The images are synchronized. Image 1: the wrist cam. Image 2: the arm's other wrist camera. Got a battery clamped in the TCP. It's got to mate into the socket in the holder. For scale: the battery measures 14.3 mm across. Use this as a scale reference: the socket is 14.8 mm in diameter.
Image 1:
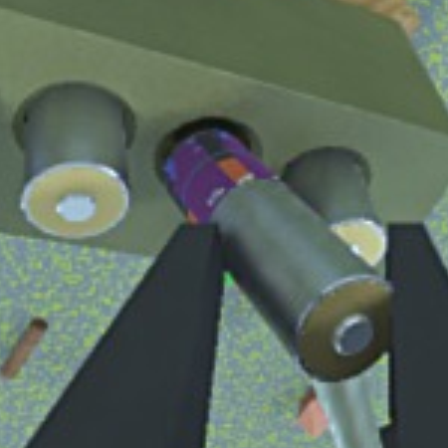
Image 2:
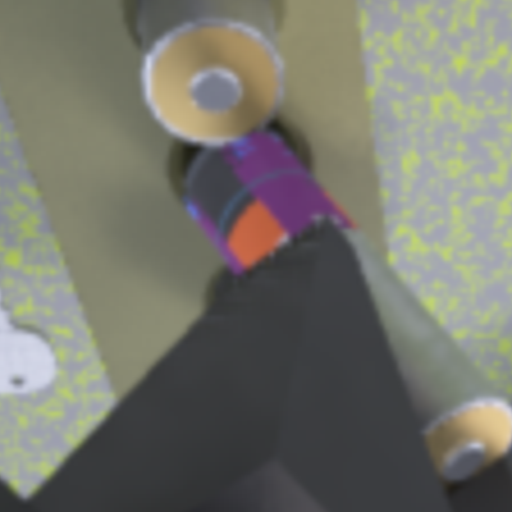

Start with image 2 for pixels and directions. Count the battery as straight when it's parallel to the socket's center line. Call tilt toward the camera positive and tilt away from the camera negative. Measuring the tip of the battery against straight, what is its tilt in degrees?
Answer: +4.2°

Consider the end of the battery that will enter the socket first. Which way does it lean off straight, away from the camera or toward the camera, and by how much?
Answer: Toward the camera, 4.2°
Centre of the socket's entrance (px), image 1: [208, 158]
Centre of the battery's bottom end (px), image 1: [205, 170]
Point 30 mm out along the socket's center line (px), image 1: [235, 297]
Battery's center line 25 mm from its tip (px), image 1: [265, 237]
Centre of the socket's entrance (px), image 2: [240, 168]
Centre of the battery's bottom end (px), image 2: [236, 176]
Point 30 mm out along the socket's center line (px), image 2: [263, 329]
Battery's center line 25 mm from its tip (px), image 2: [336, 301]
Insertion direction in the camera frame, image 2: [-0.16, -0.70, 0.69]
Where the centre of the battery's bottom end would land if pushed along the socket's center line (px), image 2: [235, 164]
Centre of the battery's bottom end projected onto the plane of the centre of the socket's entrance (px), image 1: [204, 160]

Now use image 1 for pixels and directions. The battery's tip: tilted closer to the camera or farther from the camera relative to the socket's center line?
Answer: Farther

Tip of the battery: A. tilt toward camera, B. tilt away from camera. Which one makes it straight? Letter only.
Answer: A
